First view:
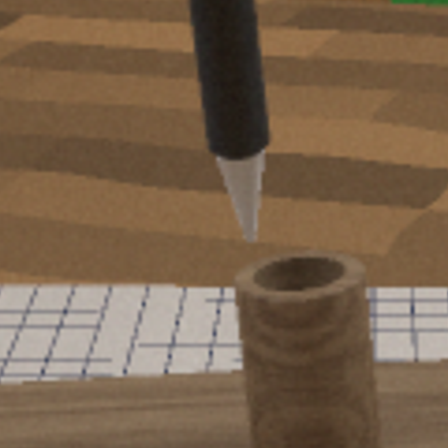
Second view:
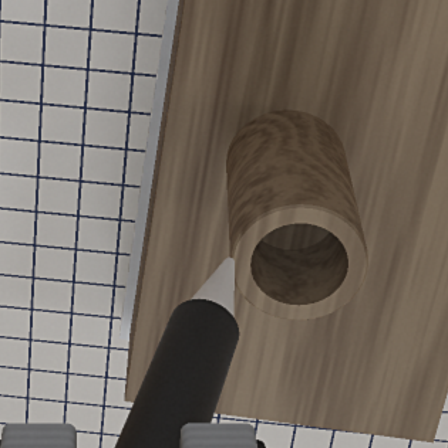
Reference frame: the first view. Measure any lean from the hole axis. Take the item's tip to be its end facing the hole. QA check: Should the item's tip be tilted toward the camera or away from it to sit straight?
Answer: The tip should be tilted 13° toward the camera.
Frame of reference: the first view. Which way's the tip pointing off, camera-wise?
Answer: Away from the camera.
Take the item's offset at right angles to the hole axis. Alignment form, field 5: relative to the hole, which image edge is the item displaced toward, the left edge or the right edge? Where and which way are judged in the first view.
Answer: Left edge
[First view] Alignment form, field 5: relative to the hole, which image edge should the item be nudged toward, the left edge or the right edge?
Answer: Right edge
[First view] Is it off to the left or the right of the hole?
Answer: left
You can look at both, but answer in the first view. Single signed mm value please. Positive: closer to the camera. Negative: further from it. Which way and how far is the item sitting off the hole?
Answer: 11.5
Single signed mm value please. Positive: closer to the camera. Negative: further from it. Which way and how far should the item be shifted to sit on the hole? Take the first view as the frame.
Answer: -11.5
